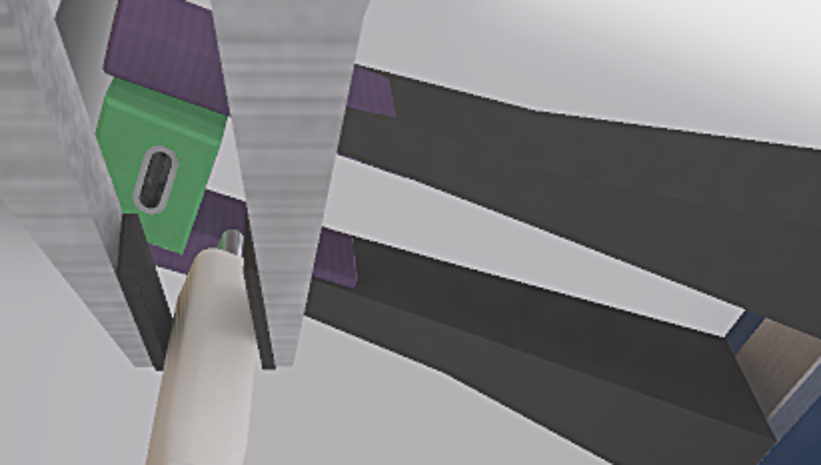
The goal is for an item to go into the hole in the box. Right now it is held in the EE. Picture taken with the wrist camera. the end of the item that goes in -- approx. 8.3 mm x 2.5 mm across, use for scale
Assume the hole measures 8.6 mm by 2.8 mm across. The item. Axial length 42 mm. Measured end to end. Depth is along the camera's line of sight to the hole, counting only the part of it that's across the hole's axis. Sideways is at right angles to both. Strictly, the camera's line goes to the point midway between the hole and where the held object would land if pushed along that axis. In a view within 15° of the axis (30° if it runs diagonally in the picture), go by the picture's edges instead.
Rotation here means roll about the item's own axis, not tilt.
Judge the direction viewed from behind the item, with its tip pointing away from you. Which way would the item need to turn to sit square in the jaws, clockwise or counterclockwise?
counterclockwise

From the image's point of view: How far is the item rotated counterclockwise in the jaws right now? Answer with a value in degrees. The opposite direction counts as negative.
-26
